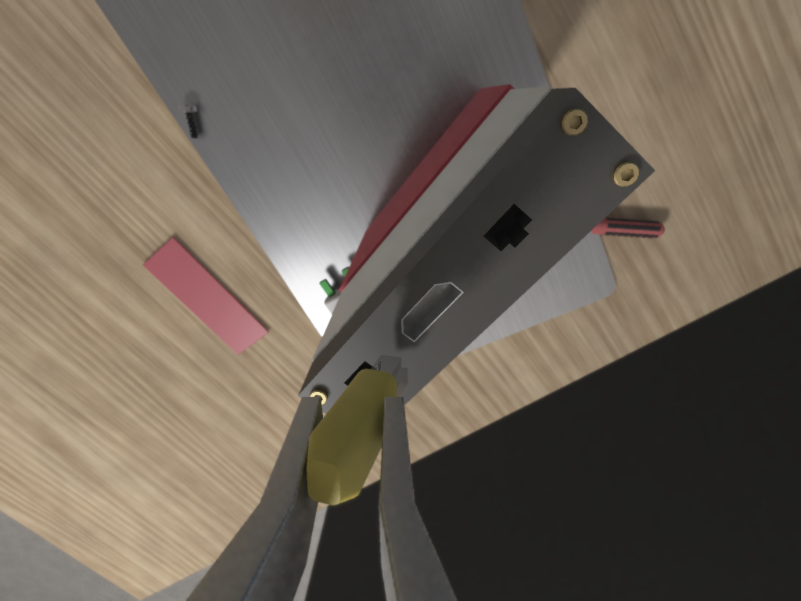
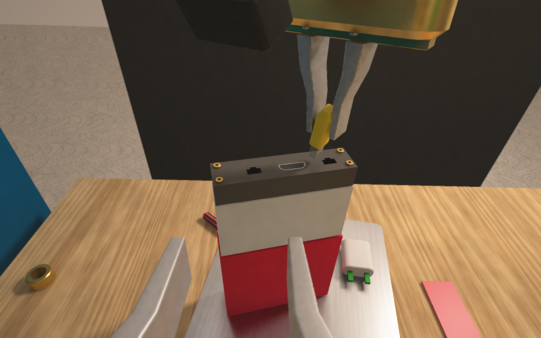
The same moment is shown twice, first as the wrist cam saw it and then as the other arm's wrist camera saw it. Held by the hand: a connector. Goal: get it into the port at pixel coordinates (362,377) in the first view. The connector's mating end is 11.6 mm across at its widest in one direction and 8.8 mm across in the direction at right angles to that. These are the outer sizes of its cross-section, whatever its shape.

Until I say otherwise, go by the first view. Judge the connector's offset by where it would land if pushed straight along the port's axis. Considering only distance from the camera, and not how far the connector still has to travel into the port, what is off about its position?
It is too close to the camera

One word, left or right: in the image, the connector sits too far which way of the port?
right

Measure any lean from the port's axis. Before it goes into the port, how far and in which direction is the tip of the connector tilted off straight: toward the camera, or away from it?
7° away from the camera

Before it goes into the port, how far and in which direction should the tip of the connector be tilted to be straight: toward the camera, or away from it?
7° toward the camera

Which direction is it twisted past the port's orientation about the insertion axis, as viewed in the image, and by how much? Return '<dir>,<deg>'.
counterclockwise,39

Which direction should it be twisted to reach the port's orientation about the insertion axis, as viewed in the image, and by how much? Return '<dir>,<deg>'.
clockwise,39

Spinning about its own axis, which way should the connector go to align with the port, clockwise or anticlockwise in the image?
It should go clockwise.

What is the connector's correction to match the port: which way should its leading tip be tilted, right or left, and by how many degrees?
Left, 12 degrees

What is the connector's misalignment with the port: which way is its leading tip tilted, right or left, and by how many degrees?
Right, 12 degrees
